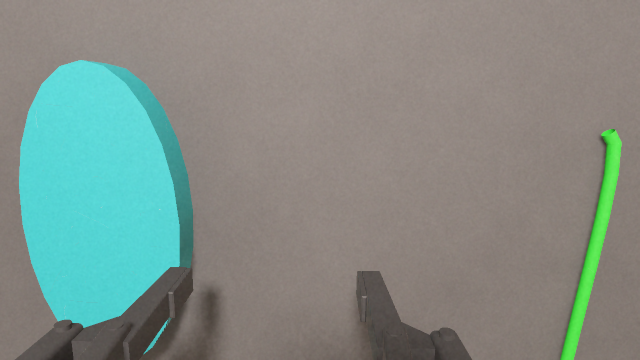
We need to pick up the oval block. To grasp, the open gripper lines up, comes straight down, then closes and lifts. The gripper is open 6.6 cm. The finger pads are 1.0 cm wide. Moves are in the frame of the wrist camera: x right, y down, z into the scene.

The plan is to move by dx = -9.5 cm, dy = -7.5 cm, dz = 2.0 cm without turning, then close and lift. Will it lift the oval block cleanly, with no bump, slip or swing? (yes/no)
no

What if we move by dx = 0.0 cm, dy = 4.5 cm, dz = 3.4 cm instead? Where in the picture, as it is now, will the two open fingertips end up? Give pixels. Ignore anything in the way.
(214, 355) and (350, 358)
